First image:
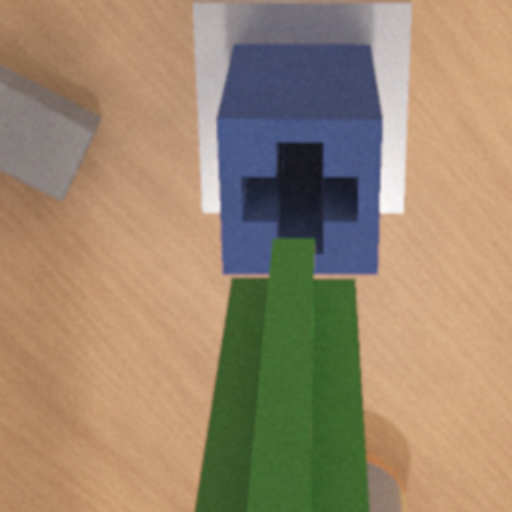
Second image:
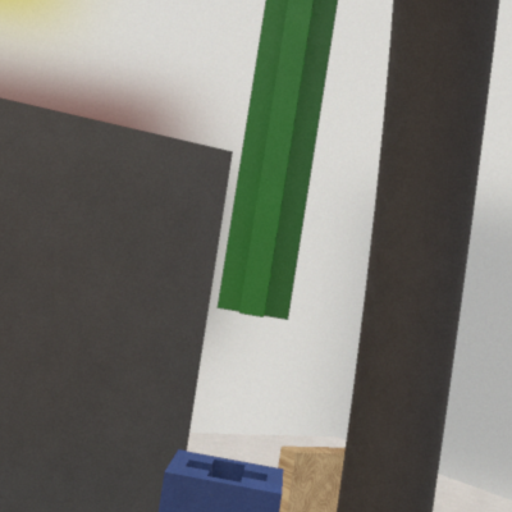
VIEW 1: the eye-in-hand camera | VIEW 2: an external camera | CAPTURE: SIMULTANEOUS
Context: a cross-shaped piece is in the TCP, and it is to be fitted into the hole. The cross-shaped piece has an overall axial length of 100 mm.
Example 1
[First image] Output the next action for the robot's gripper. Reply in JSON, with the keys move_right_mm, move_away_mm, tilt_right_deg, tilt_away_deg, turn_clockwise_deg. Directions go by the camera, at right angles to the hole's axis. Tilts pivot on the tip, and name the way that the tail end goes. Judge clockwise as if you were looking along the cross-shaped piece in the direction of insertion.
{"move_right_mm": 0.5, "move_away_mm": -0.2, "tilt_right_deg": 0, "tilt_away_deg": 0, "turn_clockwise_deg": 0}
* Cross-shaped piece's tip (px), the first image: [293, 296]
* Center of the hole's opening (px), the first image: [300, 199]
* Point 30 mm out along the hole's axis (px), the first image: [297, 270]
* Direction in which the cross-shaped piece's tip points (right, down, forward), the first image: [0.01, -0.52, 0.85]
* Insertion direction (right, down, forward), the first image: [0.00, -0.53, 0.85]
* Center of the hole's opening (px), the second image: [226, 470]
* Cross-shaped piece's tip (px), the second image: [252, 313]
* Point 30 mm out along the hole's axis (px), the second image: [245, 349]
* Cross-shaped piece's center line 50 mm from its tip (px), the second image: [284, 114]
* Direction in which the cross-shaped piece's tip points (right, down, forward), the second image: [-0.16, 0.99, -0.02]
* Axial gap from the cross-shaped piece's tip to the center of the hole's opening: 39.0 mm
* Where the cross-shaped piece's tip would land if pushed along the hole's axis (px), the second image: [229, 470]
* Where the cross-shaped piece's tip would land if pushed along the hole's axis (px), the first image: [297, 200]
